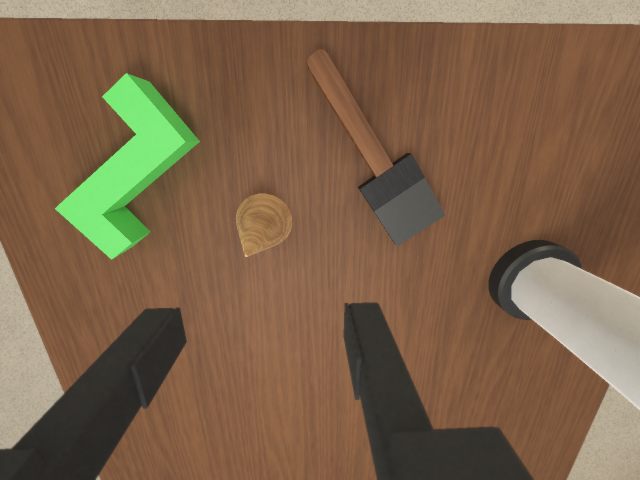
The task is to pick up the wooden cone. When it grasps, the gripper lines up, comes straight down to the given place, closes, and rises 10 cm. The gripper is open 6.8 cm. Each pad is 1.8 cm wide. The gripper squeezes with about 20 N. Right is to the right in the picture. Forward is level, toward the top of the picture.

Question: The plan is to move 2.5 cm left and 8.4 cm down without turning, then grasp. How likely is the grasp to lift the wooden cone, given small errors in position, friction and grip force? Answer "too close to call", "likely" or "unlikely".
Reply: too close to call

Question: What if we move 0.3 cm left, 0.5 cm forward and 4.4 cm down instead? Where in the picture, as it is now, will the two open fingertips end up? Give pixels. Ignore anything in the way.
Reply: [208, 269] and [328, 266]

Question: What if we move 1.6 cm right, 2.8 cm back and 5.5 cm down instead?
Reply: [252, 307] and [357, 304]

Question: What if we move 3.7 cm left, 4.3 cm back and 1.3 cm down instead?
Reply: [135, 380] and [268, 376]
